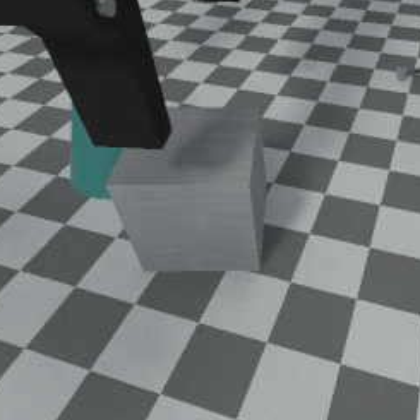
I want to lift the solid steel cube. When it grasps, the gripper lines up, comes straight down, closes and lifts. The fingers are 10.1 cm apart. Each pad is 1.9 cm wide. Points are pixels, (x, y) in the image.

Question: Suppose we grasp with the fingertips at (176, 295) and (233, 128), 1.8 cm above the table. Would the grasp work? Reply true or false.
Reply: true
